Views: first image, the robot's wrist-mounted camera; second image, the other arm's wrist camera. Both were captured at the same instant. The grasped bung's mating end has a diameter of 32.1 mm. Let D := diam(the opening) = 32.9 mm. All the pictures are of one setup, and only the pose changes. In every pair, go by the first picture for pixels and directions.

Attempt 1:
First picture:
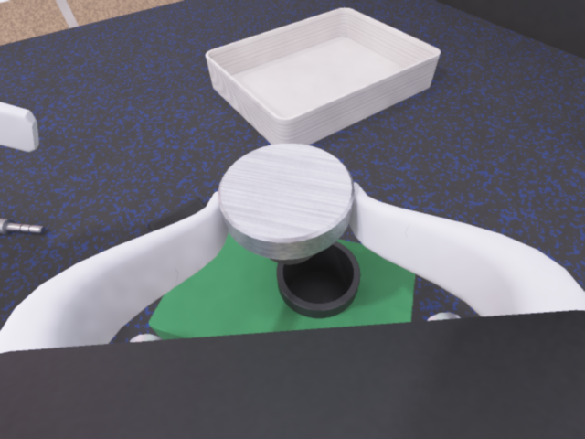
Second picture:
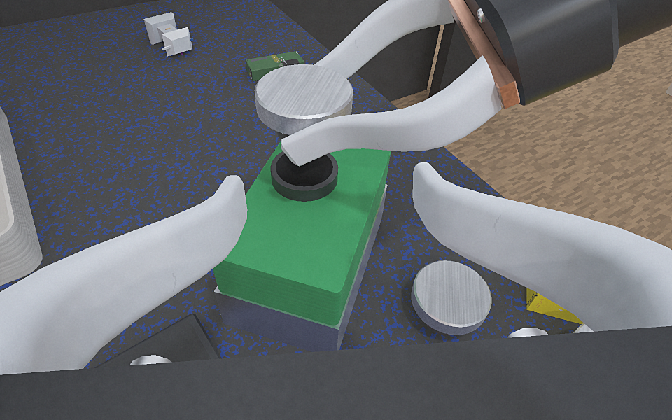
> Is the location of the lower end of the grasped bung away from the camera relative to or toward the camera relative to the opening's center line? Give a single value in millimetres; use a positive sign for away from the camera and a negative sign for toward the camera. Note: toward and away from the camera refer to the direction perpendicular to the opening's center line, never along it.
-2
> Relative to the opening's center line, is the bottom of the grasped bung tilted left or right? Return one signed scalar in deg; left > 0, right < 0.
-0.1
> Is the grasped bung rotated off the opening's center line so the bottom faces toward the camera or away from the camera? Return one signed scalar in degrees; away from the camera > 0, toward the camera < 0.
0.0
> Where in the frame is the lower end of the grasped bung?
[289, 238]
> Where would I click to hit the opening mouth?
[318, 270]
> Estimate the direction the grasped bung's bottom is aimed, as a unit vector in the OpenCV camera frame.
[0.04, 0.63, 0.78]

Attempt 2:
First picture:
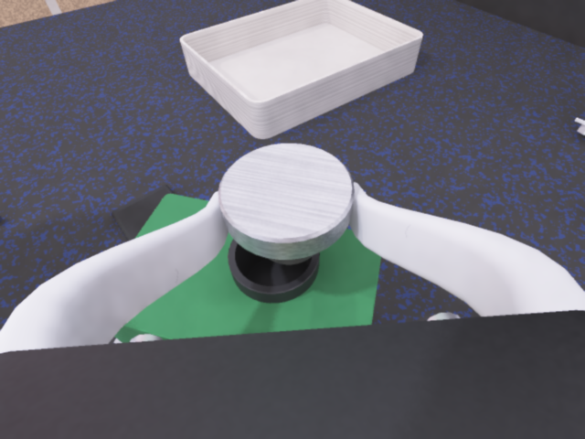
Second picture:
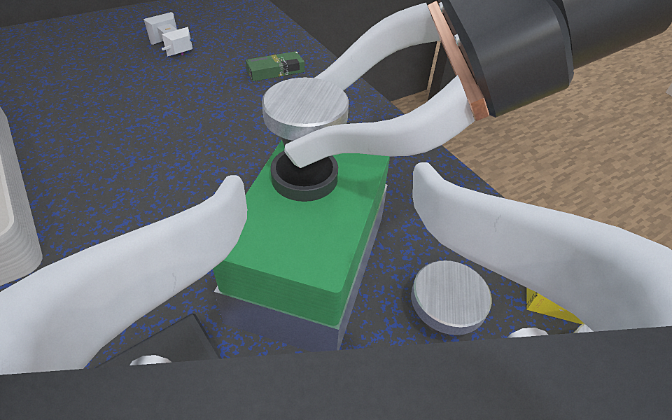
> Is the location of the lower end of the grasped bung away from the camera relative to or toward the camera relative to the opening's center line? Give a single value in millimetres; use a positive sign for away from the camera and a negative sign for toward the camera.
-1
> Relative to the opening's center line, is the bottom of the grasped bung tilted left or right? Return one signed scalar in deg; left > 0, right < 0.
0.0
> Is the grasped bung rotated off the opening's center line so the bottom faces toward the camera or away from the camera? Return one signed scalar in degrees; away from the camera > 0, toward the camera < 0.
0.0
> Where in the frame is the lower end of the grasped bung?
[289, 238]
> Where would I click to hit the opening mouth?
[273, 251]
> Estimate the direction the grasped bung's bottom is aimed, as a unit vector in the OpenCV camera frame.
[0.03, 0.63, 0.78]

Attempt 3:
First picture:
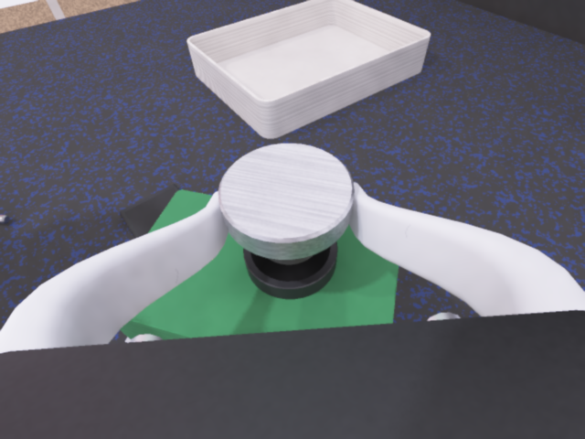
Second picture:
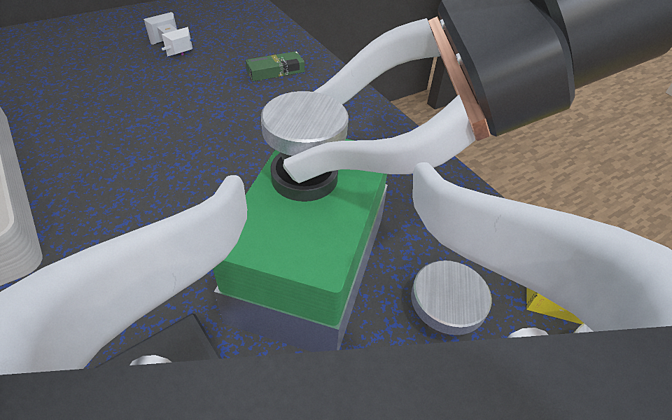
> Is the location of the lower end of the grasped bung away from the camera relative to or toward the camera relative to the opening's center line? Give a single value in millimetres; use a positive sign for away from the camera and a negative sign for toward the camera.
0
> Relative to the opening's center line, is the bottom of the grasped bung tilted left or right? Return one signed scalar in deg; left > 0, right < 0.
+0.3
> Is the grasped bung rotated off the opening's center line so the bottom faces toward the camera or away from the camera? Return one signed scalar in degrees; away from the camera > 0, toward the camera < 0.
+0.9
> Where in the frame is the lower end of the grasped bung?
[289, 238]
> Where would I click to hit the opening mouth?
[290, 246]
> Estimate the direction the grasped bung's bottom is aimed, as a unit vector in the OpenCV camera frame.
[0.03, 0.63, 0.78]
